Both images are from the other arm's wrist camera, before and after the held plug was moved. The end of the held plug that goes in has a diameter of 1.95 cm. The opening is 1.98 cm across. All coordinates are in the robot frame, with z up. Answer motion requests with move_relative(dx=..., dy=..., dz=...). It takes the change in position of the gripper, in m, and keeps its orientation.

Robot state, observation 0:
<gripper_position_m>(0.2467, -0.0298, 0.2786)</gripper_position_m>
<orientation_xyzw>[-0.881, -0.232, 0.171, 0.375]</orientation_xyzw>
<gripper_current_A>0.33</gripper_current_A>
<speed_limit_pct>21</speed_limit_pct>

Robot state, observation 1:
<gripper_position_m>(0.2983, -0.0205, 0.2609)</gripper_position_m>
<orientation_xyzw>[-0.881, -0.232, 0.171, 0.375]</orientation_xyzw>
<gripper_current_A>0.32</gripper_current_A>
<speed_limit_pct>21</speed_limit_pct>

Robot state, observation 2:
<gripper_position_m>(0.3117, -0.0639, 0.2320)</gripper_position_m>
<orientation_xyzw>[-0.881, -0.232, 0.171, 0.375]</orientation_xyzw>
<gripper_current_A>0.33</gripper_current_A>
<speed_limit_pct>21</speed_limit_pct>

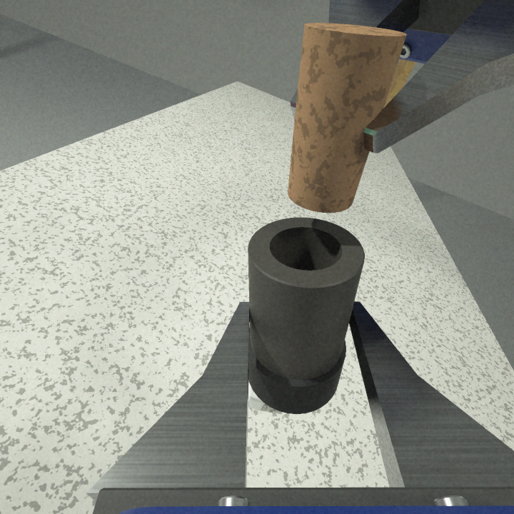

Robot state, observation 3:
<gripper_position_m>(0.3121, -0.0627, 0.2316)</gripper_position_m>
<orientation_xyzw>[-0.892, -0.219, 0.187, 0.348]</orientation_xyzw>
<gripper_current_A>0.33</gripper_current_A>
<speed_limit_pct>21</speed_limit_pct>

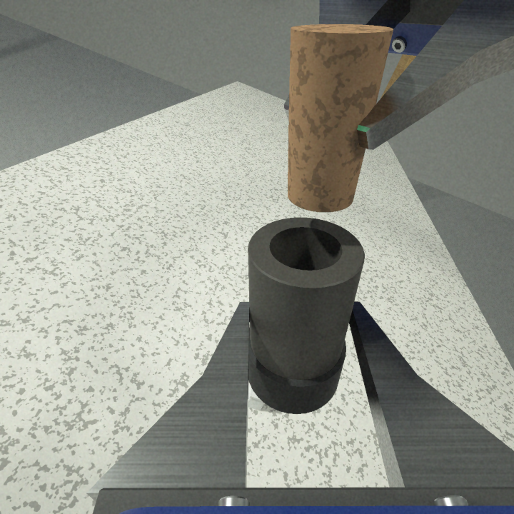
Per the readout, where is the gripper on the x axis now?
0.3121

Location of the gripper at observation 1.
(0.2983, -0.0205, 0.2609)

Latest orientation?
[-0.892, -0.219, 0.187, 0.348]
